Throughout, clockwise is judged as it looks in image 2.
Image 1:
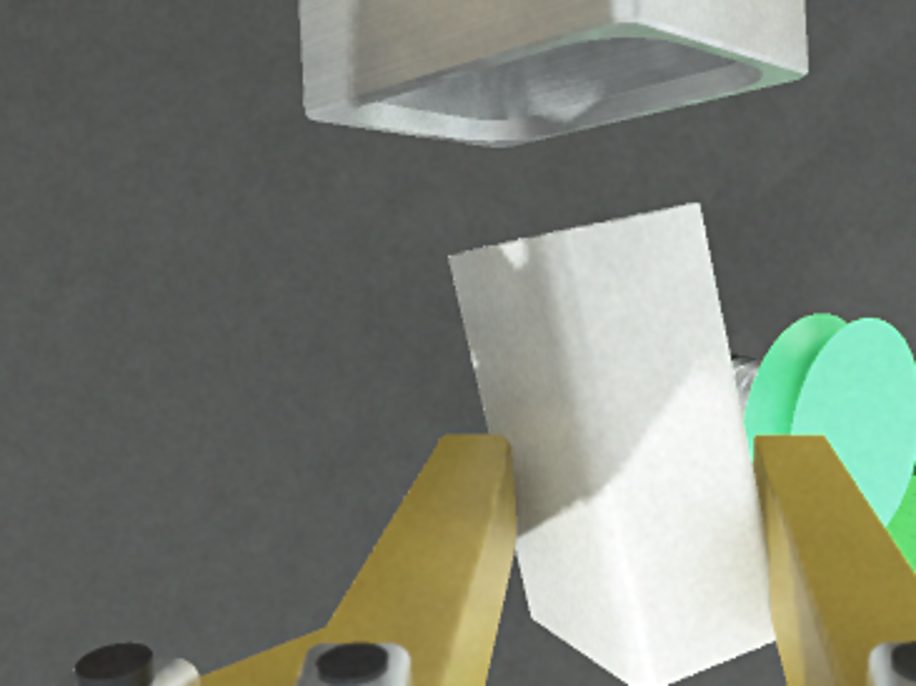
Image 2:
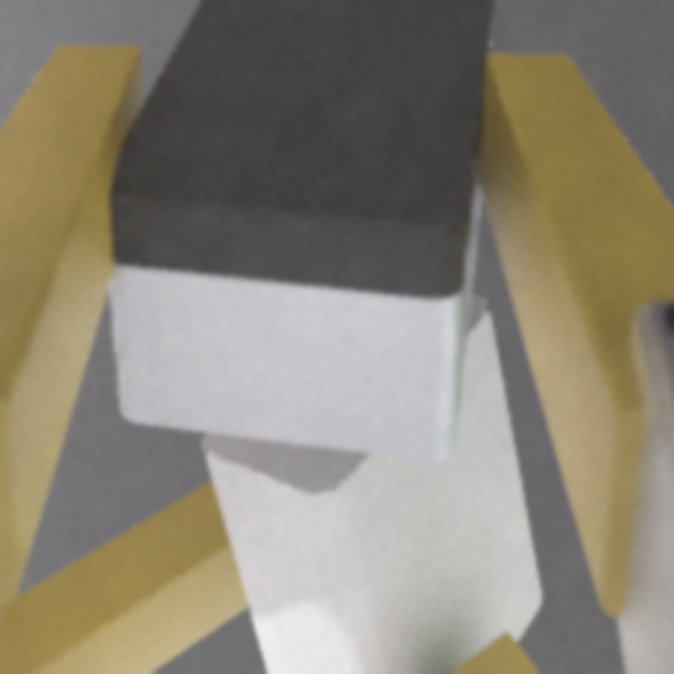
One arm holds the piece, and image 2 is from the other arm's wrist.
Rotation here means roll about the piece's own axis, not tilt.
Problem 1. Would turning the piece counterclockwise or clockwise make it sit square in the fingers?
Clockwise
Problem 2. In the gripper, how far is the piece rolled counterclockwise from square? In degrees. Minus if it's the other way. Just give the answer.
25
